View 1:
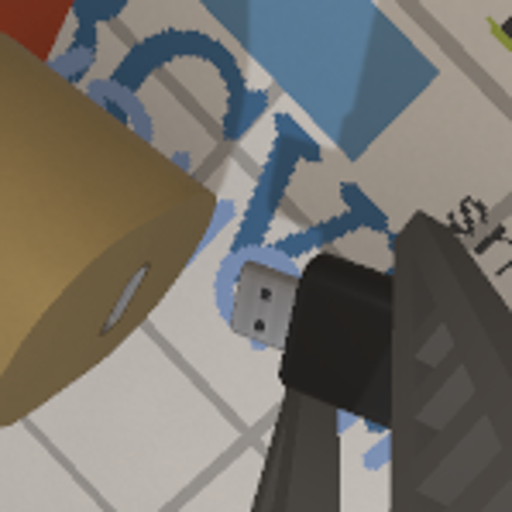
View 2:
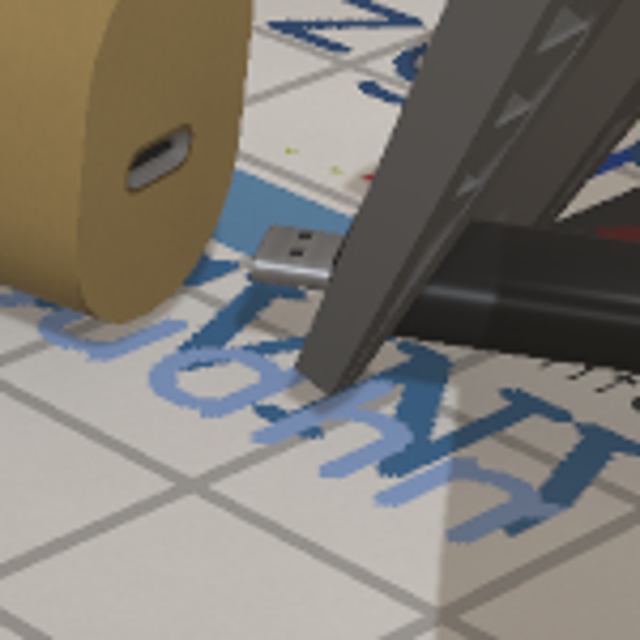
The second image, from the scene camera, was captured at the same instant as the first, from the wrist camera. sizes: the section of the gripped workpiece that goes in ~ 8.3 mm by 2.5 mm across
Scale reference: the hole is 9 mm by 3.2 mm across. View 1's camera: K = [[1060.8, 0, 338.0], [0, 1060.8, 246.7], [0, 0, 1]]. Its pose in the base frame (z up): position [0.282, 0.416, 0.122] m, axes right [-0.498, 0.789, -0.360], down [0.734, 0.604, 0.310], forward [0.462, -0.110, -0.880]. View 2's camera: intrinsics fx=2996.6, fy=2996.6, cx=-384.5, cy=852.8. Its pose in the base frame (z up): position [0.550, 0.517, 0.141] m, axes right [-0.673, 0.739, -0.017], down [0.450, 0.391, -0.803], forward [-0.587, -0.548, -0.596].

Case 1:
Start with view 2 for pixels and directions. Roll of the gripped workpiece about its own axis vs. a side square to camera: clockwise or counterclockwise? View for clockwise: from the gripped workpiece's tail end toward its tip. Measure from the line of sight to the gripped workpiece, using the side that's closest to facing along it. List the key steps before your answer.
Across its tip, its midline runs from (258, 265) to (261, 238)
Square to the camera, that would run from (257, 267) to (262, 237)
So it's rolled about 24° counterclockwise
=> Counterclockwise

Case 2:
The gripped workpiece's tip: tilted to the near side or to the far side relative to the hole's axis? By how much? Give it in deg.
17° to the near side

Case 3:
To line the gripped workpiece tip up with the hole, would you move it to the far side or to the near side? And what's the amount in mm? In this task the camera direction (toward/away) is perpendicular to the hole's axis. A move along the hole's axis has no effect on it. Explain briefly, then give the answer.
View 2: tip at (260, 252), hole at (159, 158)
View 1: tip at (239, 295), hole at (124, 299)
Let g be the gap along the axis, d the offset away from view 2's camera, and s the offset downward in view 2
s ≈ 4.7 mm
In view 2 it looks 10.6 mm out along the axis: 0.87 g + 0.48 d = 10.6
In view 1 it looks -7.7 mm across the axis (down is positive): -0.99 d - 0.17 s = -7.7
Solving: g = 8.3 mm, d = 7.0 mm
=> 7.0 mm to the near side

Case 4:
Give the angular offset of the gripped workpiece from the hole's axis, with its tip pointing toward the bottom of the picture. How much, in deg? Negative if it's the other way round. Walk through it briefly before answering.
Tip at (260, 252)
30 mm back along its center line: (626, 305)
If it were straight, that would be at (585, 358)
The difference has a component of 63.6 px toward the top of the picture
At about 12.93 px/mm, that's 63.6 / 12.93 = 4.9 mm
Its tail end leans asin(4.9 / 30) = 9° that way, so its tip points toward the bottom of the picture
=> 9

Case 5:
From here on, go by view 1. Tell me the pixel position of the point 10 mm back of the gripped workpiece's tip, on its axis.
(326, 328)

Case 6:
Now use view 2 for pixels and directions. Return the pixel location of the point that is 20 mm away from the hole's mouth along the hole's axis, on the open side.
(368, 224)

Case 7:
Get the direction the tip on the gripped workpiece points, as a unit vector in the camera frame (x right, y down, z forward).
[-0.92, -0.21, 0.32]

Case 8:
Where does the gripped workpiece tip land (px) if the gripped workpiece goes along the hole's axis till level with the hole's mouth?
(177, 225)

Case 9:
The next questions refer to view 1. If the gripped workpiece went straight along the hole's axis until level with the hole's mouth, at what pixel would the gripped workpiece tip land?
(177, 247)

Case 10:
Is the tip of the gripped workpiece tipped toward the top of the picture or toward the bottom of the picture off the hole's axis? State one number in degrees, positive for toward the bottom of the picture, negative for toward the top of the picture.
16

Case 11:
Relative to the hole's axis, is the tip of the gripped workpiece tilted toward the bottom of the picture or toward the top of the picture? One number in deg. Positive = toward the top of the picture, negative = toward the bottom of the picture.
-16
